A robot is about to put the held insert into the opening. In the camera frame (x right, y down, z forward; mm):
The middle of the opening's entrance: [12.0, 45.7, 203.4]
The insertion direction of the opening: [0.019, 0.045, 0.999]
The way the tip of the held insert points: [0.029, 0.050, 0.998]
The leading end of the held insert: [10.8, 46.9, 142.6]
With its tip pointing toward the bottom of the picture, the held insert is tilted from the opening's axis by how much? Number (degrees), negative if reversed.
0
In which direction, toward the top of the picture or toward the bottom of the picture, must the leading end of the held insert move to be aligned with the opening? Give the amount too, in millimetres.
Up, 3.9 mm
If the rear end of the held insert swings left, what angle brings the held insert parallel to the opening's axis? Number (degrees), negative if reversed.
-1
